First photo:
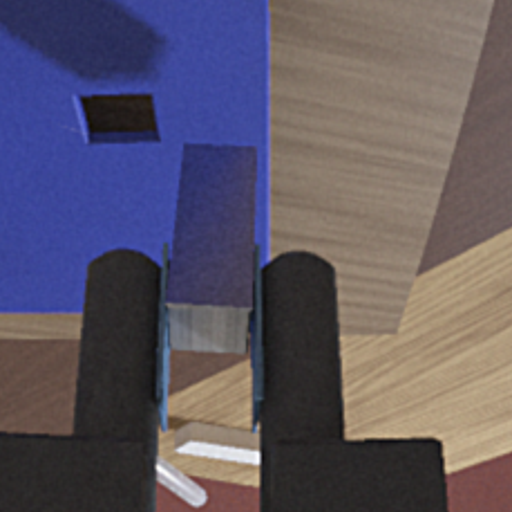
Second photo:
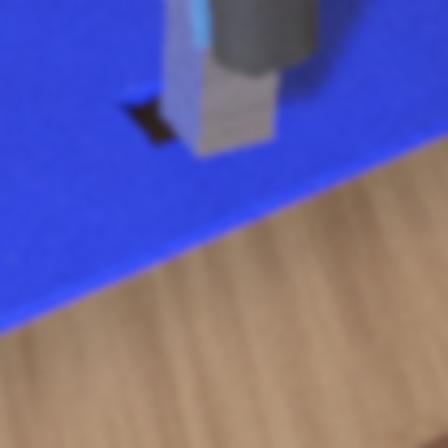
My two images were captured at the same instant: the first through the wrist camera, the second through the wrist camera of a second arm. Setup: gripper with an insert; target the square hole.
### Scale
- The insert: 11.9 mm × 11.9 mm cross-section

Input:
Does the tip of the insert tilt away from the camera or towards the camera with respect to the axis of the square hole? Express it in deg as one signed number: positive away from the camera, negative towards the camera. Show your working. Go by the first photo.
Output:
If it were straight, the insert would be seen about 55° from end-on
It's seen about 47° from end-on
Its back end leans 55 - 47 = 8° towards the camera, so its tip points away from the camera
=> 8
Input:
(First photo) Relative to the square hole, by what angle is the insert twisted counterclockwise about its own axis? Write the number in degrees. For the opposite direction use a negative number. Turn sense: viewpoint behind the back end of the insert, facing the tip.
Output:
-4
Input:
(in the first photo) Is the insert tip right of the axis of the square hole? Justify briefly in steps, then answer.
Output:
Tip at (220, 168), square hole at (118, 119)
Gap along the axis ≈ 9.4 mm
Pushed straight in, it lands at (220, 123)
Its miss has a component of 102.4 px right
Scale that way ≈ 5.8 px/mm
Offset = 102.4 / 5.8 = 17.7 mm
=> yes
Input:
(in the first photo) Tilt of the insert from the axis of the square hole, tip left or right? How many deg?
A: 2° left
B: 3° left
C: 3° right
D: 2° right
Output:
C
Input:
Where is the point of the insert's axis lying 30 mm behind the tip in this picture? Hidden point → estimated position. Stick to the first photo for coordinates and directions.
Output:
(209, 320)
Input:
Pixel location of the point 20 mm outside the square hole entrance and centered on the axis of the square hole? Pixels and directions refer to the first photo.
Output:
(109, 218)
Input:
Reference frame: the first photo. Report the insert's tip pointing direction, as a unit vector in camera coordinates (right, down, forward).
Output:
[0.07, -0.75, 0.65]
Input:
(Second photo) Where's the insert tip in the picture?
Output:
(216, 128)
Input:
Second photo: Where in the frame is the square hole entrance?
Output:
(172, 107)
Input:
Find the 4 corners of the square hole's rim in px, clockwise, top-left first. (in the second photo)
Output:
(115, 100), (188, 70), (230, 115), (156, 146)
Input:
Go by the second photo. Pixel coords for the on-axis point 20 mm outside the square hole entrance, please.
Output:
(164, 2)
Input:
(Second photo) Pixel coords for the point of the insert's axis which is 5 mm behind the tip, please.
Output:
(218, 99)
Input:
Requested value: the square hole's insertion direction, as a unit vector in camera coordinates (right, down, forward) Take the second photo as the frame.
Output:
[0.02, 0.77, 0.63]
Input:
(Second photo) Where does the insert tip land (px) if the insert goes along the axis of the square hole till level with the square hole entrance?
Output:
(219, 177)
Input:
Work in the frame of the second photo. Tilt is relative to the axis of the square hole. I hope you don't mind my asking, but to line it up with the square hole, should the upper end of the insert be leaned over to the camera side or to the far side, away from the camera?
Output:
Camera side
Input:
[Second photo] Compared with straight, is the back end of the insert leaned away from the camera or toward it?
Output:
Away from the camera
